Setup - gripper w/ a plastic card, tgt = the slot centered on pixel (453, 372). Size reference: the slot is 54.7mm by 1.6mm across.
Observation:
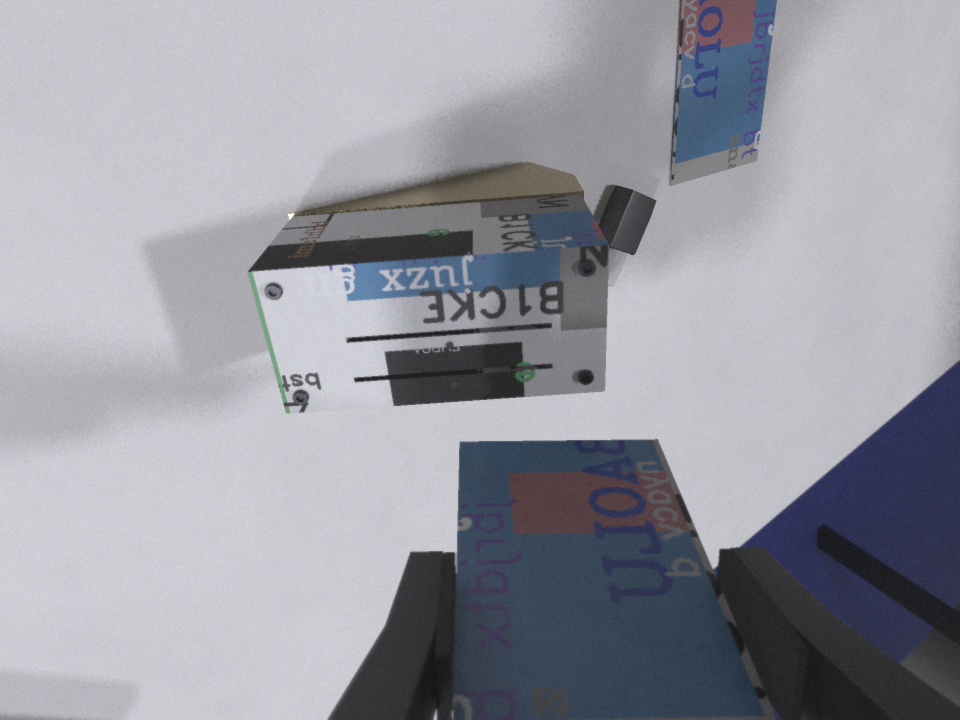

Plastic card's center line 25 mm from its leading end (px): (571, 505)
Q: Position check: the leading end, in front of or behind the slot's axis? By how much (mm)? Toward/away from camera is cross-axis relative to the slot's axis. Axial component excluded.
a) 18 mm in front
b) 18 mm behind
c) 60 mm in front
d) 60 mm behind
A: b
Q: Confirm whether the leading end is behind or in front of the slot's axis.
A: Behind
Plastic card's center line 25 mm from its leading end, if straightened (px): (571, 505)
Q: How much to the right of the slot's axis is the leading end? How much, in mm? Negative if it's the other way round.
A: 27
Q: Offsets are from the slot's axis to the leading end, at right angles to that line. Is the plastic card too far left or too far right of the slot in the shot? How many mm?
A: Right, 27 mm
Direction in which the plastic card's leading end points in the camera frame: [-0.01, -0.50, 0.87]
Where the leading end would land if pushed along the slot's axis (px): (554, 418)
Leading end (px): (558, 441)
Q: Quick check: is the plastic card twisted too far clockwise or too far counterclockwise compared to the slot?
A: clockwise
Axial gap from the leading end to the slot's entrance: 11 mm
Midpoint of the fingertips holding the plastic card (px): (586, 581)
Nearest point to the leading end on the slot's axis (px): (452, 393)
